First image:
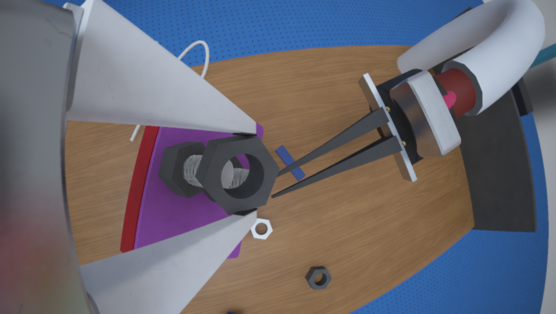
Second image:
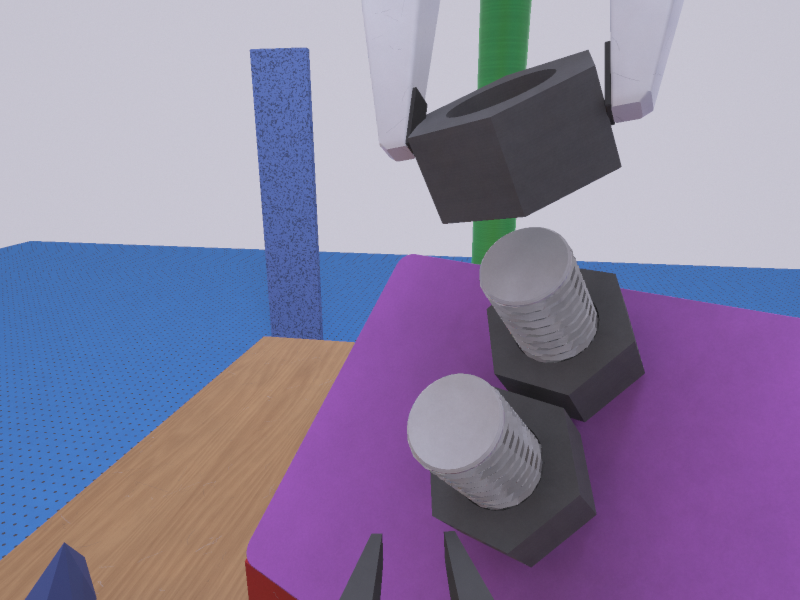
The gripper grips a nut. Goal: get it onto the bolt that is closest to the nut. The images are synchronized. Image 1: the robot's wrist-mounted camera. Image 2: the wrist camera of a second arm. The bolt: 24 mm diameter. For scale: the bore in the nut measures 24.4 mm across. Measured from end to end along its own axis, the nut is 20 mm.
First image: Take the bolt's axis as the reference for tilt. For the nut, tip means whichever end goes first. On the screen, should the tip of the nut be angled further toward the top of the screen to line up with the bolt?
No

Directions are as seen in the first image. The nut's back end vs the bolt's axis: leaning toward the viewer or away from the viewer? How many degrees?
26.1° toward

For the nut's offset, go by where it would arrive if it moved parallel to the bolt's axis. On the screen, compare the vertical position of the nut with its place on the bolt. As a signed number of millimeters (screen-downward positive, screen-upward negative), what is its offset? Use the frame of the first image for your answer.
-3.7 mm

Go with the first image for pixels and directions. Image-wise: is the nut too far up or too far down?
Too far up

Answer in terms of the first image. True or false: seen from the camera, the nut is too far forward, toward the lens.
True

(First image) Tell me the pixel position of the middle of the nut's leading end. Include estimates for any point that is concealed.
[230, 169]

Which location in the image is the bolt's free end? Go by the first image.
[223, 173]

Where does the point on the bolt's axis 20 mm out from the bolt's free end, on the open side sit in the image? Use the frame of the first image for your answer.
[245, 177]

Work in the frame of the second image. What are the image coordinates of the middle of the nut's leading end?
[528, 180]

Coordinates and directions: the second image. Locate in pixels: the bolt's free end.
[522, 263]

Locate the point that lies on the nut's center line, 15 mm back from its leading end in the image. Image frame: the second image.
[507, 117]

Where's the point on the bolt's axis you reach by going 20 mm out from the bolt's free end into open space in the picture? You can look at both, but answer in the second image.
[496, 212]

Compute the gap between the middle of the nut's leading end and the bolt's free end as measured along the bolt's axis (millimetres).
17.1

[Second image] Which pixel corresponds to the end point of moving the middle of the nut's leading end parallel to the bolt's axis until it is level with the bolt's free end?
[548, 226]

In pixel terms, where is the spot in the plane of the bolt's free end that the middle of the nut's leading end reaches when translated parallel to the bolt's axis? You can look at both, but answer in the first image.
[211, 166]

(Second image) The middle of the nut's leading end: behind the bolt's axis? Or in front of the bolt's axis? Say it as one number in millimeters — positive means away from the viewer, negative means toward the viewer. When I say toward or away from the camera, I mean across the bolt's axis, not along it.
7.3

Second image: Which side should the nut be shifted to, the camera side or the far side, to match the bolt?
The camera side, 7.3 mm.
